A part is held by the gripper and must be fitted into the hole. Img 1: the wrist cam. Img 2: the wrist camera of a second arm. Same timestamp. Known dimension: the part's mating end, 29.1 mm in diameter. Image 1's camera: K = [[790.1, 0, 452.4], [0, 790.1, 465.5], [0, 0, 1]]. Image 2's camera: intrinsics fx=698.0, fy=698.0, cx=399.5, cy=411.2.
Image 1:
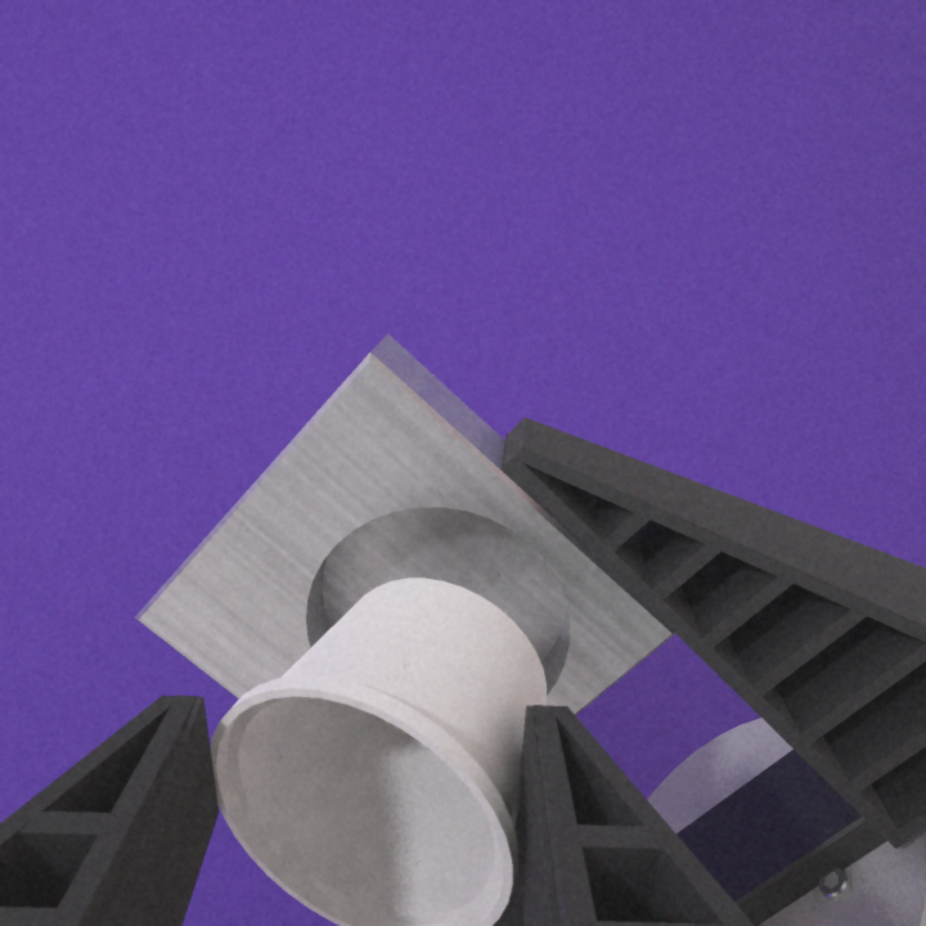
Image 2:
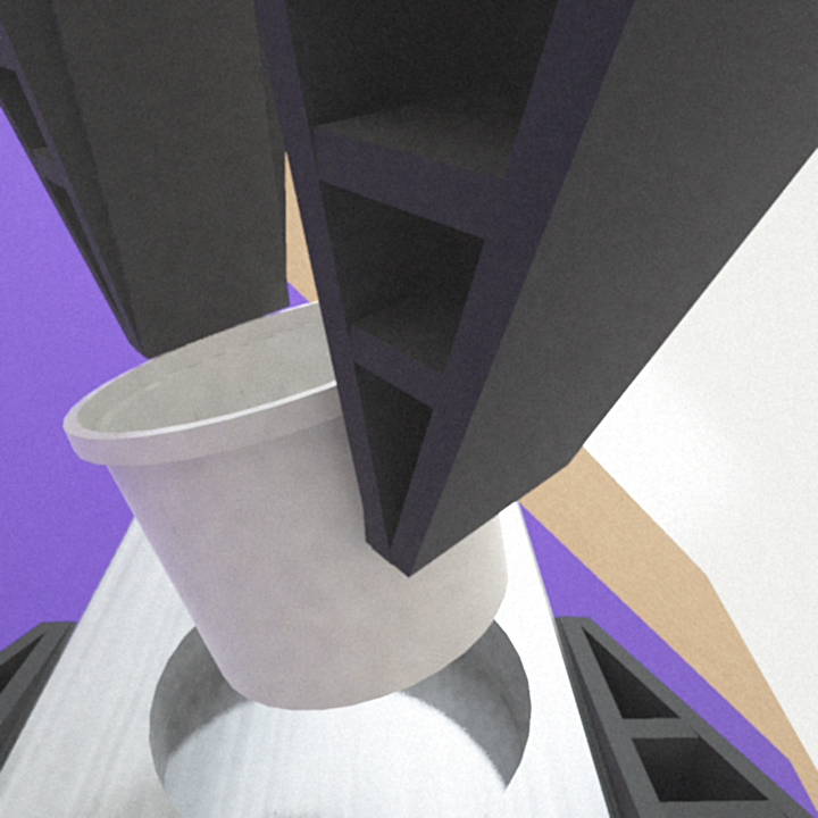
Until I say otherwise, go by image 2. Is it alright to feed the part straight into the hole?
No. Swing the part's tail end 15° to the right and 9° toward the viewer, pivoting on its leading end. Then guide it straight in.

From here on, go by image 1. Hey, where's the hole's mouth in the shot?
(436, 630)

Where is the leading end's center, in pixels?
(441, 671)

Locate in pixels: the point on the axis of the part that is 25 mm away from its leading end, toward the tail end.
(356, 817)

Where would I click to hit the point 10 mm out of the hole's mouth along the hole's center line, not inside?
(429, 668)

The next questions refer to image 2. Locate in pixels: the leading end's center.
(362, 596)

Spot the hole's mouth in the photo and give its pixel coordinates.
(344, 682)

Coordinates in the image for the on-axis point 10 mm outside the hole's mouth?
(341, 611)

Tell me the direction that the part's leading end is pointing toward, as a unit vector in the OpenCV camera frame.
[0.26, 0.91, 0.33]

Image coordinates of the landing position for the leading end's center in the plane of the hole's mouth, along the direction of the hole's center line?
(363, 686)

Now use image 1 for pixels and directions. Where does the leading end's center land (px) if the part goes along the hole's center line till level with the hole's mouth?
(449, 624)
